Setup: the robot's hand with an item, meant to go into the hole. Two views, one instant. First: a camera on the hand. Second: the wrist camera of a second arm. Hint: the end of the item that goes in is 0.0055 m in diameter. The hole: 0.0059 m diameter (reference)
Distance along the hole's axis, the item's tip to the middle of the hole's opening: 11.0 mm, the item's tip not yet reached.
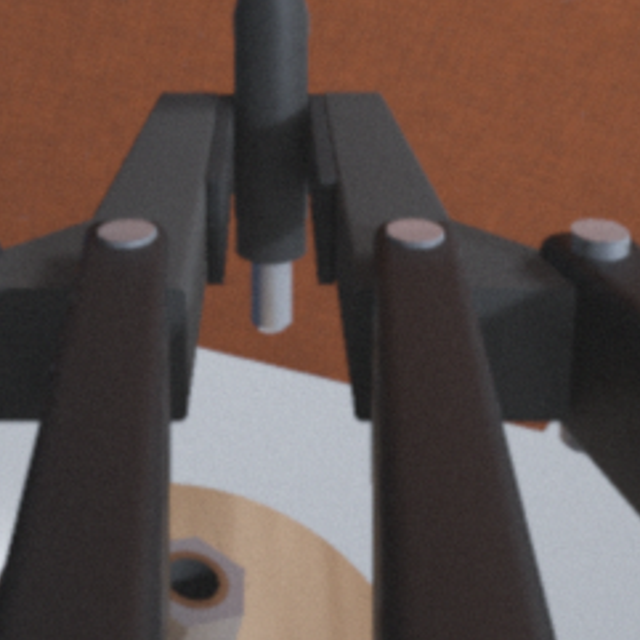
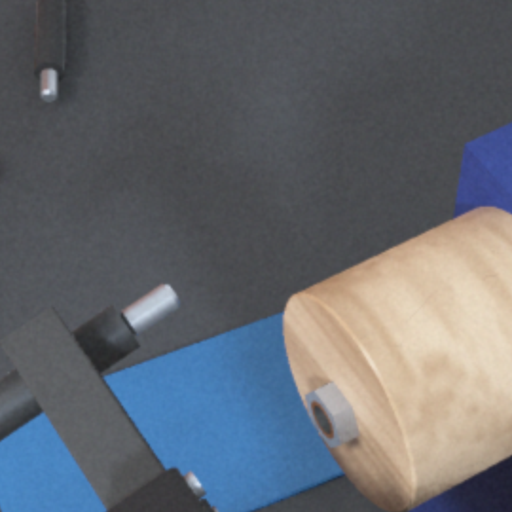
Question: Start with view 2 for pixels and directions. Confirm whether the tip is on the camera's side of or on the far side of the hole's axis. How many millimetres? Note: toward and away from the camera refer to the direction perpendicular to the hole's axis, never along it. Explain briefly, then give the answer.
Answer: View 2: tip at (174,293), hole at (322,419)
View 1: tip at (270,324), hole at (192,579)
Let g be the gap along the axis, d the offset away from view 2's camera, and s the offset downward in view 2
s ≈ -33.4 mm
In view 2 it looks 14.3 mm out along the axis: 0.95 g + 0.31 d + 0.02 s = 14.3
In view 1 it looks 0.8 mm across the axis (right is positive): -0.91 d - 0.41 s = 0.8
Solving: g = 11.1 mm, d = 14.2 mm
Answer: Far side, 14.2 mm
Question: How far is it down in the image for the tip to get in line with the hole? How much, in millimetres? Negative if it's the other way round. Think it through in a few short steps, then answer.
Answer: Tip at (174,293), hole at (322,419)
Gap along the axis ≈ 11.0 mm
Pushed straight in, it lands at (224,270)
Its miss has a component of 177.5 px up in the image
Scale that way ≈ 5.31 px/mm
Offset = 177.5 / 5.31 = 33.4 mm
Answer: +33.4
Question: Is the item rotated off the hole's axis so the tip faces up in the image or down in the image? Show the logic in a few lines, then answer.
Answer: Tip at (174,293)
30 mm back along its center line: (42,382)
If it were straight, that would be at (31,359)
The difference has a component of 23.6 px down in the image
At about 5.38 px/mm, that's 23.6 / 5.38 = 4.4 mm
Its rear end leans asin(4.4 / 30) = 8° that way, so its tip points up in the image
Answer: Up
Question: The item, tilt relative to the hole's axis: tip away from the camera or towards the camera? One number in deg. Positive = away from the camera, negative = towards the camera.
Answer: -12
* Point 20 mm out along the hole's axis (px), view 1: (241,406)
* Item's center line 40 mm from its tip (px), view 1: (270,36)
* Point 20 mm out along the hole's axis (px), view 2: (228,467)
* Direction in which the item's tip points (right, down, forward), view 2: [0.82, -0.56, 0.11]
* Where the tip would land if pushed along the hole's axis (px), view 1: (250,397)
